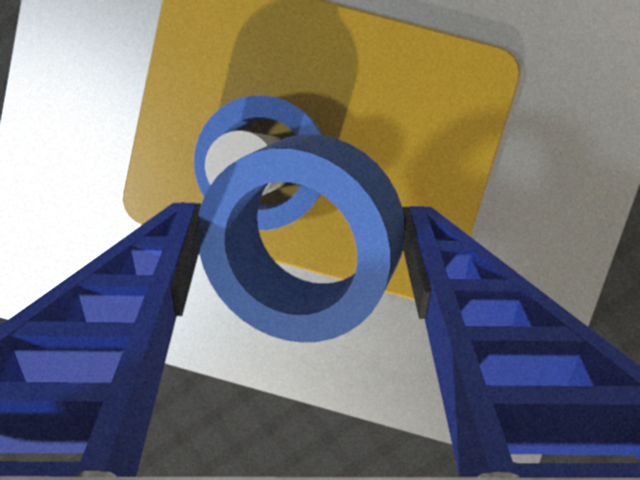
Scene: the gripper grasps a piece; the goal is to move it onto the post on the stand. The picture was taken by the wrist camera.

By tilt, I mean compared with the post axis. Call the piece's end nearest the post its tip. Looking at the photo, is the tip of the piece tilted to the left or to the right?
To the right.
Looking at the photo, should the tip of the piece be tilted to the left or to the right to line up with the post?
To the left.
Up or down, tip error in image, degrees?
Up 11°
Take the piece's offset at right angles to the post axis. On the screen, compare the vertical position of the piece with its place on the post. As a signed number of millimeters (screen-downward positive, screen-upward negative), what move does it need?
-11 mm
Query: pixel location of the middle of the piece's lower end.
[315, 225]
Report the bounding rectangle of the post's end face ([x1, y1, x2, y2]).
[205, 131, 274, 201]
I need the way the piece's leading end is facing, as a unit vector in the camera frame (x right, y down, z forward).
[0.31, -0.33, 0.89]
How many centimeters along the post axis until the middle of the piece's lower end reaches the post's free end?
Unclear when looking along the axis: roughly 0.8 to 2.2 cm. A look from the side would help.
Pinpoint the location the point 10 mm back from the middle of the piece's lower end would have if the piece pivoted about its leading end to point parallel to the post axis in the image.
[310, 232]
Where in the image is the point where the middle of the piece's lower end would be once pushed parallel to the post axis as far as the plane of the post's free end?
[320, 216]
